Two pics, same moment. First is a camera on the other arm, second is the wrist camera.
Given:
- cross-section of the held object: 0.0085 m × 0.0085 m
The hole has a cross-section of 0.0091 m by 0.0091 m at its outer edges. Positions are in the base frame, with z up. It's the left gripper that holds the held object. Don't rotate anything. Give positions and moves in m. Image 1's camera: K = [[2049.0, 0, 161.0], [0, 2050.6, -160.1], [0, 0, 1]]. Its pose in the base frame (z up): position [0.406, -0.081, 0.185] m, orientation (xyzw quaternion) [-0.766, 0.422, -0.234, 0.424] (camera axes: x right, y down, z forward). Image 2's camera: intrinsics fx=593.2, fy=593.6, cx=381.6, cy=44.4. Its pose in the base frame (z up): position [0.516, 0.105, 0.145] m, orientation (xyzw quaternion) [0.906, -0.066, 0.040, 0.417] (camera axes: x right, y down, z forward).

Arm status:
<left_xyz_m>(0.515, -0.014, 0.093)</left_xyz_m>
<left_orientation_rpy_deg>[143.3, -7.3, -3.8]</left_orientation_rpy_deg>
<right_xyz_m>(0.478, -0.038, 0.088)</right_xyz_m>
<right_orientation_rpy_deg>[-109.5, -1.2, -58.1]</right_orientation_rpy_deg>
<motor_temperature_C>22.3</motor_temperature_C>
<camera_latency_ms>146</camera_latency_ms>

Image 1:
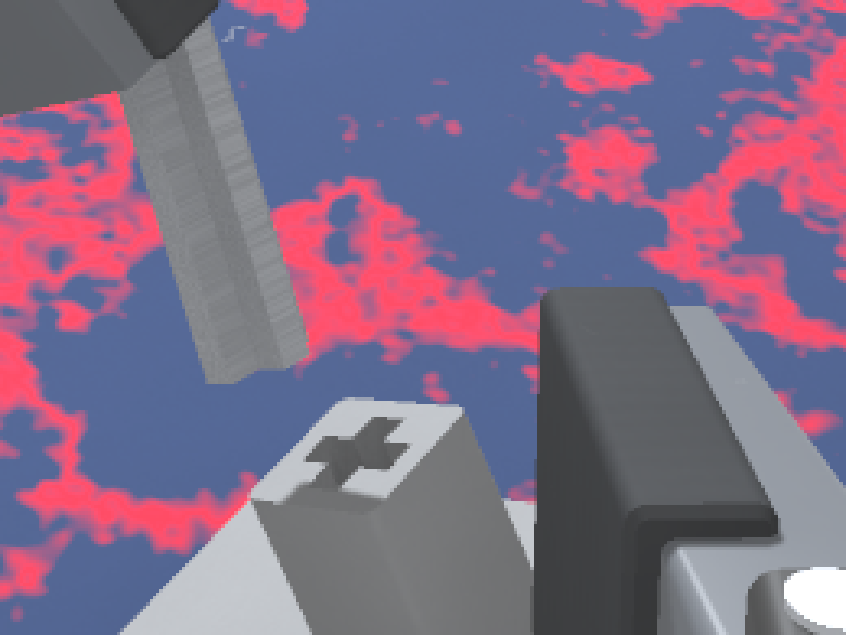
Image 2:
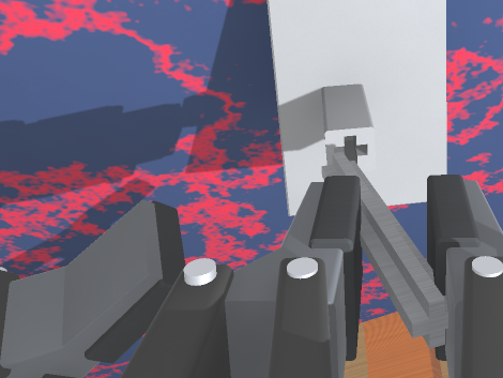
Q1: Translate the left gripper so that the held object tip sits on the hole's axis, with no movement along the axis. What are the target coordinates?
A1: (0.519, -0.016, 0.094)
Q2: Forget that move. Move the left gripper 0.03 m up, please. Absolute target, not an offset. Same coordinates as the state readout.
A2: (0.515, -0.014, 0.123)
